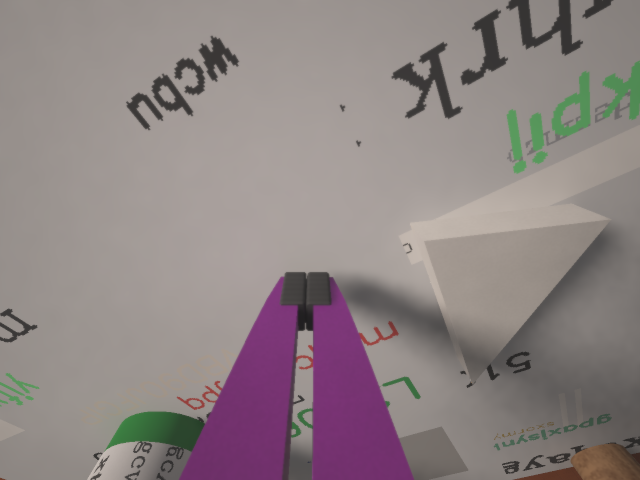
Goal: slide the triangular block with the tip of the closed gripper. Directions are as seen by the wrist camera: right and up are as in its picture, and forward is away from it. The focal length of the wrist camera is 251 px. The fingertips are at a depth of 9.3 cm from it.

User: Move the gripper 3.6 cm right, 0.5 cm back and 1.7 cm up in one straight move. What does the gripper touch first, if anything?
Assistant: The triangular block

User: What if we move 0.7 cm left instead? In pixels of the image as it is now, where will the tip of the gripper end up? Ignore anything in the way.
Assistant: [287, 285]

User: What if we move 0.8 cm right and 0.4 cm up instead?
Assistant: [327, 275]
